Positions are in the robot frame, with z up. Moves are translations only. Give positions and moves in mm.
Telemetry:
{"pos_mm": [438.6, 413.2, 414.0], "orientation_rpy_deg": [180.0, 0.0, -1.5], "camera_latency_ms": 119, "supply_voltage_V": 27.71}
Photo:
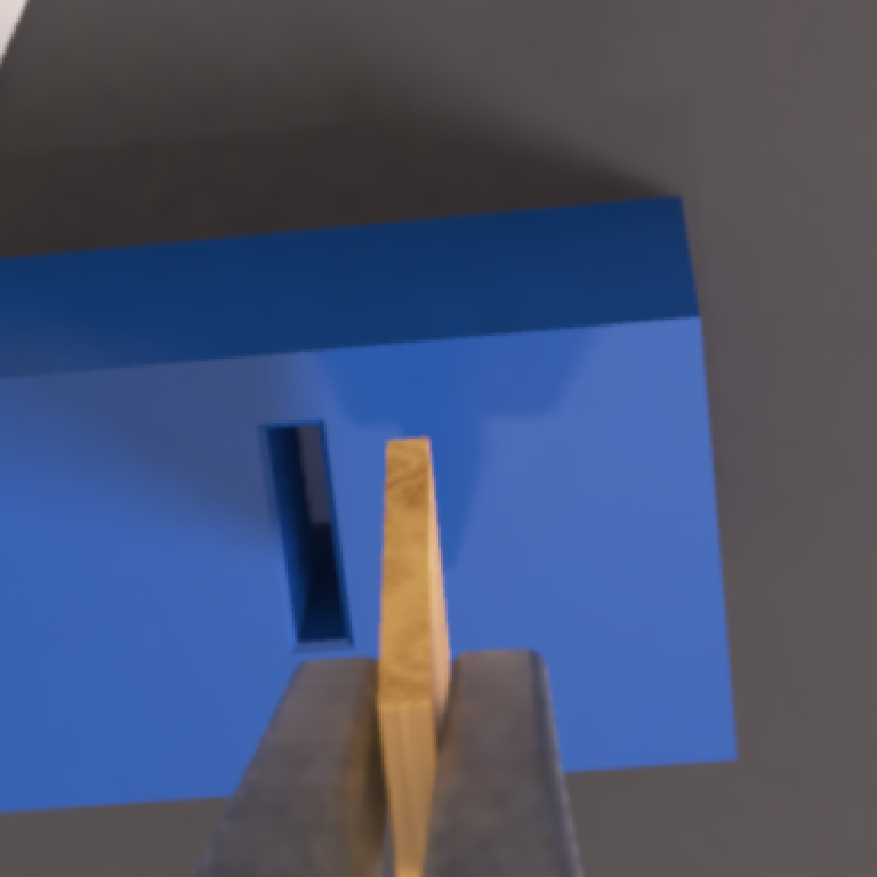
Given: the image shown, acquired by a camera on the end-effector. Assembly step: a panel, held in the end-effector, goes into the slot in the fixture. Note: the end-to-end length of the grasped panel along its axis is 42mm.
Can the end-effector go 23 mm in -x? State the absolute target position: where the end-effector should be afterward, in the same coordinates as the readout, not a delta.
[415.6, 413.2, 414.0]
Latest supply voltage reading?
27.71 V
